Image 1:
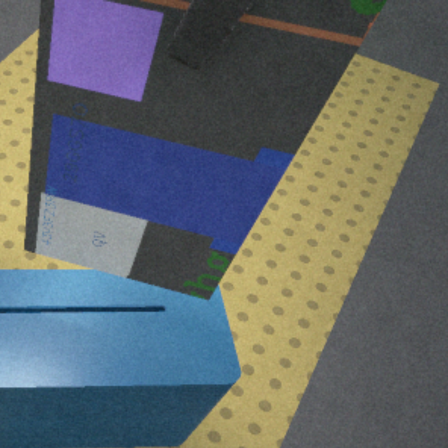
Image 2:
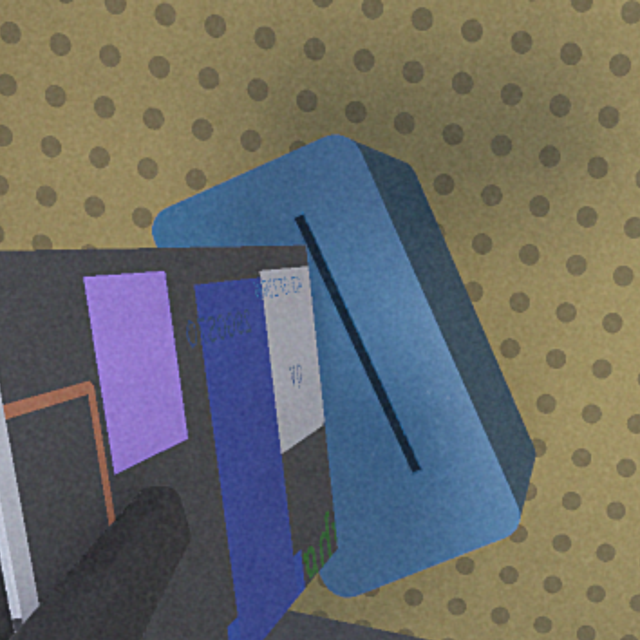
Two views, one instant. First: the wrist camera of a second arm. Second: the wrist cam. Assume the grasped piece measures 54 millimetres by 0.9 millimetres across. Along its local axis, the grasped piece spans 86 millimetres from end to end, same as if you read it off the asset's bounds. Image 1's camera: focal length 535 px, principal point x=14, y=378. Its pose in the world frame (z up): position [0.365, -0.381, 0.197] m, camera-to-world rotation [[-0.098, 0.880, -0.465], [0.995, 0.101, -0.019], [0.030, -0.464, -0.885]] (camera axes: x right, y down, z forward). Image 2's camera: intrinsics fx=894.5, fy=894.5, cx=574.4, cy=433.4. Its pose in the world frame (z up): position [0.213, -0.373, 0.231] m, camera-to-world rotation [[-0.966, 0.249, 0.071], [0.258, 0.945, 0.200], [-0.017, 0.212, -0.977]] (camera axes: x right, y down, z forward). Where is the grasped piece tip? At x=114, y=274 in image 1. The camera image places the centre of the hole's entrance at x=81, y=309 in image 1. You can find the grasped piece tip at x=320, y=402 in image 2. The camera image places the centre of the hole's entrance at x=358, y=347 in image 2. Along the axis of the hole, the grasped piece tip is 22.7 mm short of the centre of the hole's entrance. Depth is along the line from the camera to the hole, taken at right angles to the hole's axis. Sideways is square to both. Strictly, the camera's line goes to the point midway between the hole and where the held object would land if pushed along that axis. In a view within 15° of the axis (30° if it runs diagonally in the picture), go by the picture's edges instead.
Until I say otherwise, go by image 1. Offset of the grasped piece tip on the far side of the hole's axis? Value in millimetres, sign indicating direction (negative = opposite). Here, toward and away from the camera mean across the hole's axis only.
-2
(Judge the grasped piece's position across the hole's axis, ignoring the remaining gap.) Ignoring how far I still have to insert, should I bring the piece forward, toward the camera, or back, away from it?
I should bring it back.
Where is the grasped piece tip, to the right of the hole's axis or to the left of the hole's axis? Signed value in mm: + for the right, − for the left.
7
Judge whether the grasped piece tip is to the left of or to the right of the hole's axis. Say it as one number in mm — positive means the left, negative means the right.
-7
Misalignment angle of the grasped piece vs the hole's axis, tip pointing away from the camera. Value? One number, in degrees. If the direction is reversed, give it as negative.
0
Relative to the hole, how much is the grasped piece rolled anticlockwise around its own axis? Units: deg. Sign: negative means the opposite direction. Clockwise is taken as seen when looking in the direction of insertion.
-20
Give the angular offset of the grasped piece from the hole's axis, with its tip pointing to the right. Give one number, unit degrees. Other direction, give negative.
0
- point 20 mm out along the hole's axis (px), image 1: x=91, y=269
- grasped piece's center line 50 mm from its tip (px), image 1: x=163, y=116
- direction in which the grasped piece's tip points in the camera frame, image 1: [-0.03, 0.46, 0.89]
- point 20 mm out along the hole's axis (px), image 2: x=330, y=360
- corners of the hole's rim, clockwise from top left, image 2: x=294, y=220, x=303, y=216, x=419, y=467, x=410, y=470
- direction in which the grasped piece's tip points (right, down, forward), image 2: [0.02, -0.21, 0.98]
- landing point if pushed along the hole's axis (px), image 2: x=353, y=382
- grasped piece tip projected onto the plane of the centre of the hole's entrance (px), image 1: x=100, y=318
